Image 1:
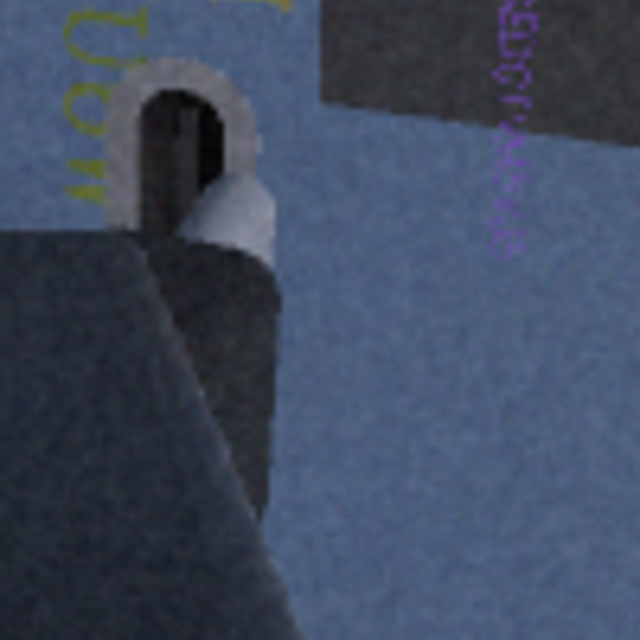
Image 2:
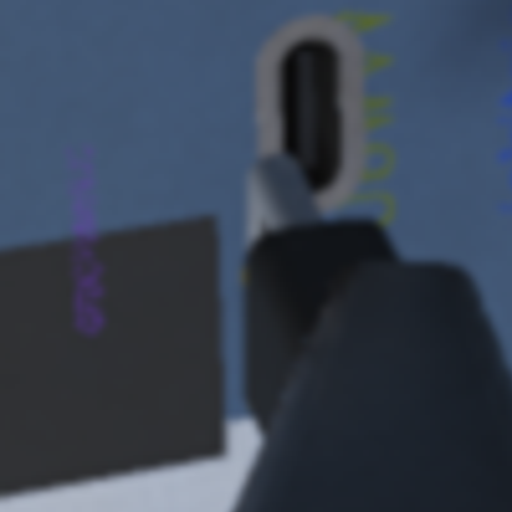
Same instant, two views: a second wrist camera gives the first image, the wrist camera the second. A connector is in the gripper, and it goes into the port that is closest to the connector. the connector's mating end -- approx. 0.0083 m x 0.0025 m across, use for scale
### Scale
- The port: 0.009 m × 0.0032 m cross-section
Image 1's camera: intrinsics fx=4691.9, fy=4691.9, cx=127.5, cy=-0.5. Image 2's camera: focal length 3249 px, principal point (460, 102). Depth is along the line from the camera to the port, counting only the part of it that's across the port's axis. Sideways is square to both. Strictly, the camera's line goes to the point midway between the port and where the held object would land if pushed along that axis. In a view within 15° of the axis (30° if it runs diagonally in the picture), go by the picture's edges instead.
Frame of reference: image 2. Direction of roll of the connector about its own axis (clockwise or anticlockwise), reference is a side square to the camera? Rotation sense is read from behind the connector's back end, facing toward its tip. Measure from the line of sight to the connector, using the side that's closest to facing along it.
Clockwise
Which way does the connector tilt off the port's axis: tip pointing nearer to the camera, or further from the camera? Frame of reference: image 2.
Nearer
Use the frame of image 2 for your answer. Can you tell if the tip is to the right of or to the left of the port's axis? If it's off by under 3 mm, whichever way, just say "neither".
Left
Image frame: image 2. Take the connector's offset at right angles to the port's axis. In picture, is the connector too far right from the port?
No
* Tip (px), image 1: (236, 283)
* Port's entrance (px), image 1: (180, 202)
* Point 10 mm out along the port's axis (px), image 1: (96, 341)
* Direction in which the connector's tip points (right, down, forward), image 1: [0.29, -0.36, 0.88]
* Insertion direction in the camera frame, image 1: [0.29, -0.42, 0.86]
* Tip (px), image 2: (271, 223)
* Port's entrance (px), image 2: (311, 117)
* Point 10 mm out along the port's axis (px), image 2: (368, 217)
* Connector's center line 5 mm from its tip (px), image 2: (299, 283)
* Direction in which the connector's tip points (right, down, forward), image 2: [-0.31, -0.53, 0.79]
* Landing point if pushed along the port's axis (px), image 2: (233, 151)
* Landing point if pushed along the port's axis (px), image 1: (291, 186)
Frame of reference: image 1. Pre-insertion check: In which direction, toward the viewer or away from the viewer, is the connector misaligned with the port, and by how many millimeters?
Toward the viewer, 2.9 mm
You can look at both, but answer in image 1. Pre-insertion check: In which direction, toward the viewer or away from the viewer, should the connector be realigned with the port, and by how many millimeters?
Away from the viewer, 2.9 mm
